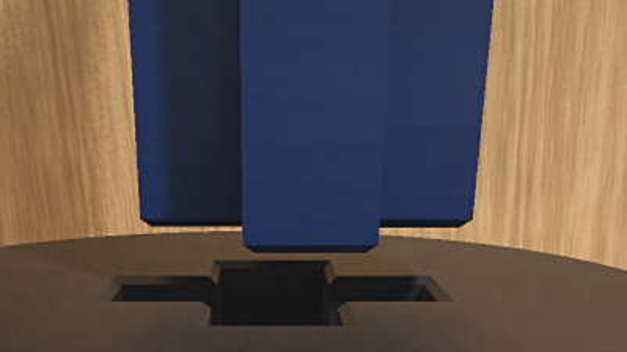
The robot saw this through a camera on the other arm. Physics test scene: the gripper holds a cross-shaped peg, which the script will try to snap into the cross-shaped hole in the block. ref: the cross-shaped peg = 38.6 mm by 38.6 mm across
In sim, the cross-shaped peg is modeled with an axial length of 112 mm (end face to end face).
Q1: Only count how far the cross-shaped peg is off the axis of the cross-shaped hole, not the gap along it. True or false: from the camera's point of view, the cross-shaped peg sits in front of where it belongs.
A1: False
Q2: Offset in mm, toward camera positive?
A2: -4.4 mm
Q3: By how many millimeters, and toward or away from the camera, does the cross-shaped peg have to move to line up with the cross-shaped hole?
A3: 4.4 mm toward the camera.
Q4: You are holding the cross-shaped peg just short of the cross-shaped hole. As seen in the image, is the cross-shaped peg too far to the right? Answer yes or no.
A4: Yes
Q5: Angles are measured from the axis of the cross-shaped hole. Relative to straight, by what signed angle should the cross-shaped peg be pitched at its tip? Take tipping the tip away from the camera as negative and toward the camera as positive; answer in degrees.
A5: +5.2°
